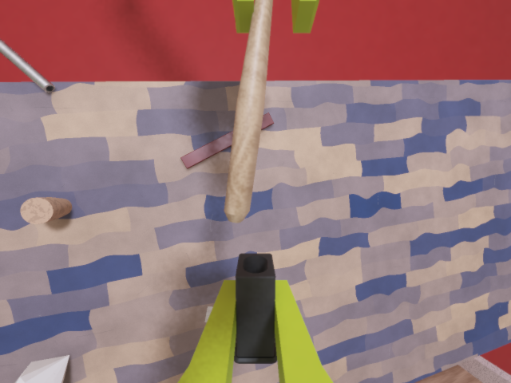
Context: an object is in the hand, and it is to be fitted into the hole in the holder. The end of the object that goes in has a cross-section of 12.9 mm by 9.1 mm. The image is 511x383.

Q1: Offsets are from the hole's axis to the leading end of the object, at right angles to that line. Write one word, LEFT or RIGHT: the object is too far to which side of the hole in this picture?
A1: LEFT
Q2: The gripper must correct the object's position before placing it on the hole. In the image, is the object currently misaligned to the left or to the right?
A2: To the left
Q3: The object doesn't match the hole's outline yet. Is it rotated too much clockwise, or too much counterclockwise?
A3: It's rotated too much clockwise.
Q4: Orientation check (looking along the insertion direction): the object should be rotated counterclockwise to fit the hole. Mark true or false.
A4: True
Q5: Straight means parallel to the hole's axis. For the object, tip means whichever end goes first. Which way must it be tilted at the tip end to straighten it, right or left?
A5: right
